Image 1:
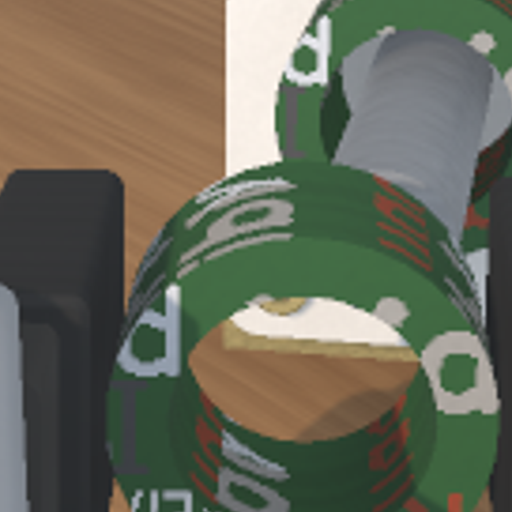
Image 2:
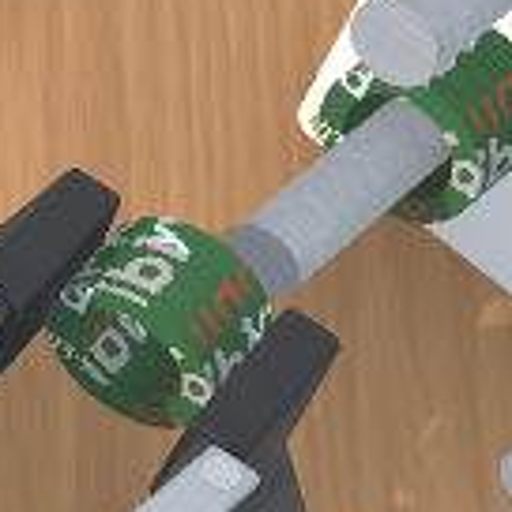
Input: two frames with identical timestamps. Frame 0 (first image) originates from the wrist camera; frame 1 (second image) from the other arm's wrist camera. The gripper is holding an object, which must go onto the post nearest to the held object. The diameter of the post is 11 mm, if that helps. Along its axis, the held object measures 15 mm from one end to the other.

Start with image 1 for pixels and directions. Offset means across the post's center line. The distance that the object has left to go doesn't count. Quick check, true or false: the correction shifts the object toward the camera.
True

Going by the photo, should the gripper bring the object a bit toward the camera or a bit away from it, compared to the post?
A bit toward the camera, 4.4 mm.

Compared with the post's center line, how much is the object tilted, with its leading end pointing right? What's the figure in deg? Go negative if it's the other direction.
-8

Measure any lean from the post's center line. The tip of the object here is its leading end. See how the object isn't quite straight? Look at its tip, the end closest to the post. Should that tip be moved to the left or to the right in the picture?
Right

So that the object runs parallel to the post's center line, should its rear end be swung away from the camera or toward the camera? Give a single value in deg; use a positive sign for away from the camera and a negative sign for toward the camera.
3

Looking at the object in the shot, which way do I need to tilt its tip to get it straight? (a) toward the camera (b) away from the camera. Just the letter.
a
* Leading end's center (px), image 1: (304, 328)
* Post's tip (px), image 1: (382, 242)
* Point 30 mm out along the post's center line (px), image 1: (325, 430)
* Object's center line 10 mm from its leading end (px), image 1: (303, 391)
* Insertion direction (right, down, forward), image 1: [0.13, -0.20, 0.97]
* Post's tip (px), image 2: (264, 259)
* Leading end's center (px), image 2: (188, 287)
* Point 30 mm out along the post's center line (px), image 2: (108, 391)
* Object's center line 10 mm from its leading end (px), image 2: (146, 336)
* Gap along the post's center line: 8.5 mm
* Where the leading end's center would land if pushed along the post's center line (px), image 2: (231, 252)
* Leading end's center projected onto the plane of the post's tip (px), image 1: (321, 281)

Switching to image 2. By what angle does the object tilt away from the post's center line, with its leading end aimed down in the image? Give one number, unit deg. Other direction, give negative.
-8
